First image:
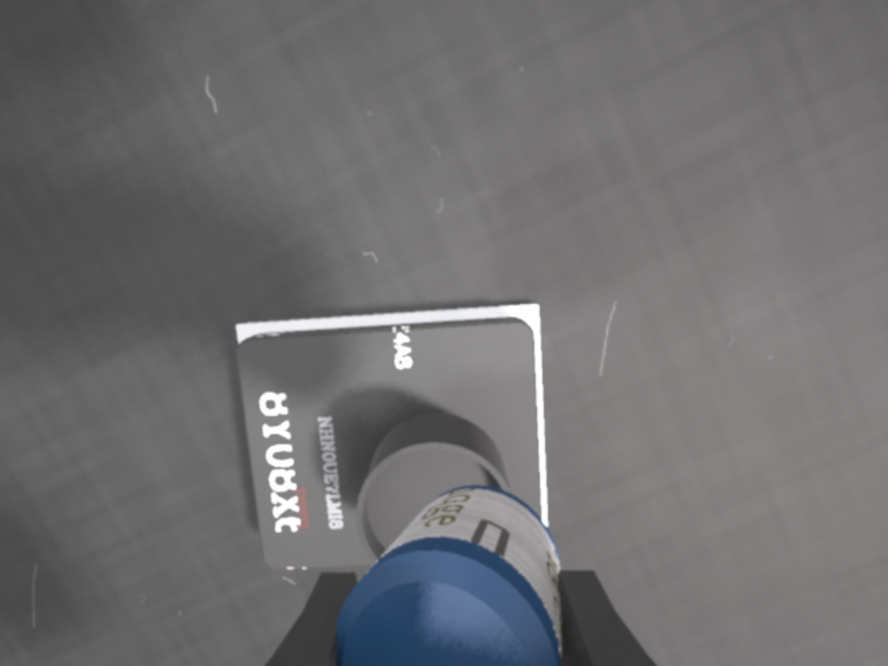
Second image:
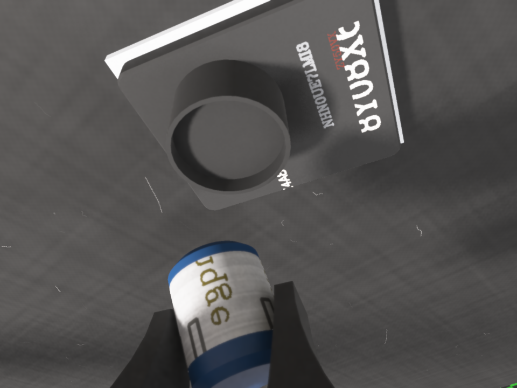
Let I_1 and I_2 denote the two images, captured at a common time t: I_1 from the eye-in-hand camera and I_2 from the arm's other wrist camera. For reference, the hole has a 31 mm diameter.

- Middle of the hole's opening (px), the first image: (435, 518)
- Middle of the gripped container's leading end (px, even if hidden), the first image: (483, 558)
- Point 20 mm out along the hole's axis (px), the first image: (431, 583)
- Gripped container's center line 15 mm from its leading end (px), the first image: (463, 609)
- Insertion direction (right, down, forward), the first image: [0.02, -0.14, 0.99]
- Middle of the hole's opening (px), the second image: (228, 150)
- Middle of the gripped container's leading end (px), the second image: (212, 262)
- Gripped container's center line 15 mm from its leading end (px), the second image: (229, 319)
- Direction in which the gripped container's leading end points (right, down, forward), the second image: [-0.32, -0.75, 0.57]
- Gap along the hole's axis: 28 mm
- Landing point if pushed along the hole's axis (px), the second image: (215, 183)
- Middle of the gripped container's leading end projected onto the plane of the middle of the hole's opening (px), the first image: (473, 473)
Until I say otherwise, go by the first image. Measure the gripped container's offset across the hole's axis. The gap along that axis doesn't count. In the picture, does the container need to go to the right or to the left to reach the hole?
It needs to go to the left.
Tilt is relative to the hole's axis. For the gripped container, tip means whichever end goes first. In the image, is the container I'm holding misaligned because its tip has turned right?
Yes
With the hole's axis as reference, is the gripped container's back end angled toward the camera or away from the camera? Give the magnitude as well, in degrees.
13° toward
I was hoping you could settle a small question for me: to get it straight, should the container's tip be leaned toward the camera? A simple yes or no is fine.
Yes
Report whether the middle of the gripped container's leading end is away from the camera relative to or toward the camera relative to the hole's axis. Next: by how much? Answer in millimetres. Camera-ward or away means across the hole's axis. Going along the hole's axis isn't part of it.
10 mm toward
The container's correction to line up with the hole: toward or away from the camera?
Away
